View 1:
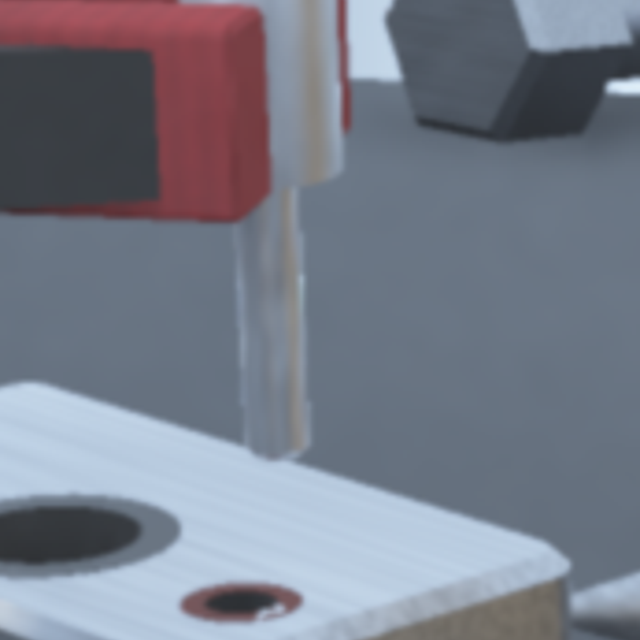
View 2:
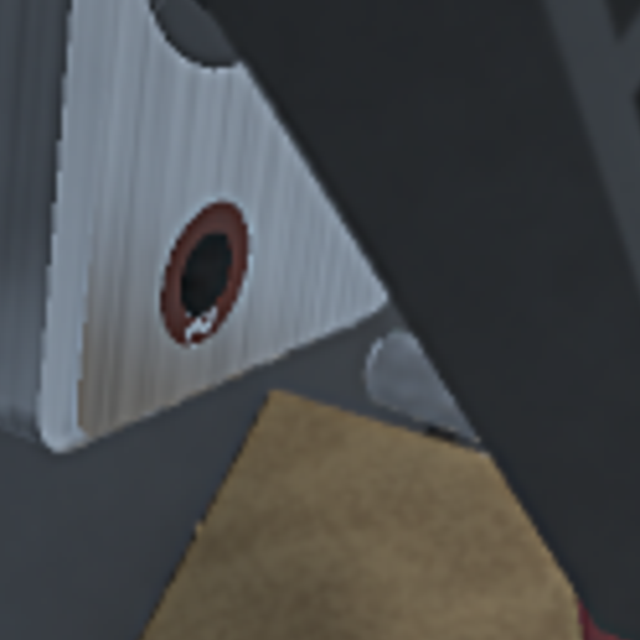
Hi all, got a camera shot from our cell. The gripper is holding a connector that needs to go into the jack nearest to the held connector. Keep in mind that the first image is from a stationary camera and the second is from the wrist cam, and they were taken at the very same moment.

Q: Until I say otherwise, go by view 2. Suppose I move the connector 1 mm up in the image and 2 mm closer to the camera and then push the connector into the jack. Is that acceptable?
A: Yes. It's already straight, so go ahead.
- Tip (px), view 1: [277, 454]
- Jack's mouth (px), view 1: [241, 602]
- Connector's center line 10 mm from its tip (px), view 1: [270, 297]
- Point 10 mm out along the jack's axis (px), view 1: [233, 449]
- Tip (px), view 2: [378, 363]
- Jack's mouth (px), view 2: [205, 273]
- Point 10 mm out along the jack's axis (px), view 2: [371, 333]
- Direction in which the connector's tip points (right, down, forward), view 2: [-0.91, -0.34, 0.23]
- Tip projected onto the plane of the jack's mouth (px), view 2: [220, 305]
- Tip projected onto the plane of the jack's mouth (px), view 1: [284, 604]
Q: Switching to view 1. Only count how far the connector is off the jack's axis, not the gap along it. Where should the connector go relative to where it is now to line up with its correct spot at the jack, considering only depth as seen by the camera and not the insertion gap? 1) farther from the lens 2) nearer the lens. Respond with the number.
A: 1
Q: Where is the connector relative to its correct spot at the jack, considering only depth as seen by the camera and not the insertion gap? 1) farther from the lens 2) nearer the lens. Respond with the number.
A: 2
